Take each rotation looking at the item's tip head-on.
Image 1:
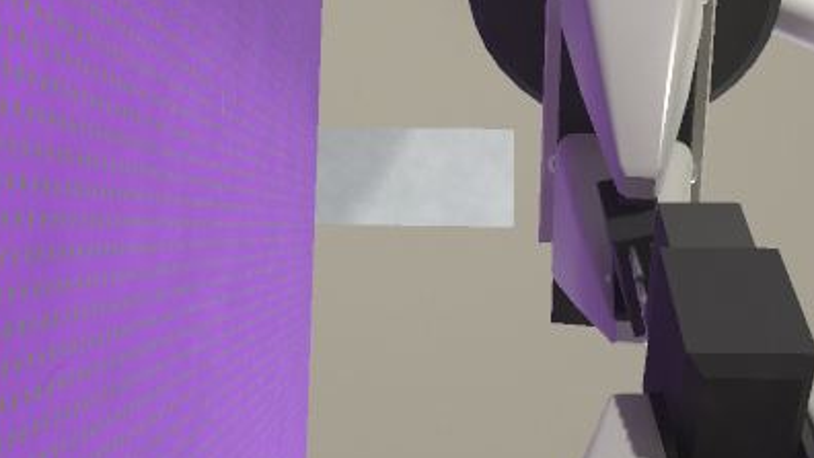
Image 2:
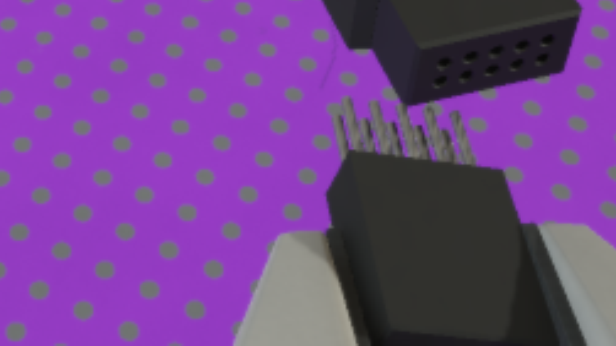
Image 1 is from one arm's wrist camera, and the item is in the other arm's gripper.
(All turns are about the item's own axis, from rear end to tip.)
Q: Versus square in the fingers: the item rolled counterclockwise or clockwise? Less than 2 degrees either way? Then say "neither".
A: Counterclockwise
